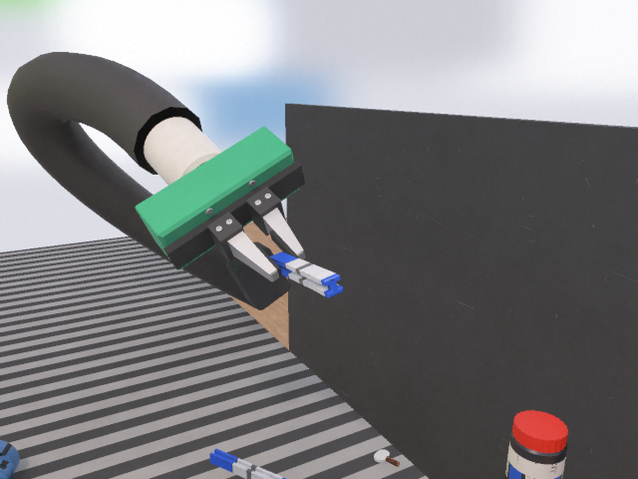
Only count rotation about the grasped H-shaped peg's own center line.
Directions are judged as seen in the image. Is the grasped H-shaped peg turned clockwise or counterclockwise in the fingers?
Clockwise
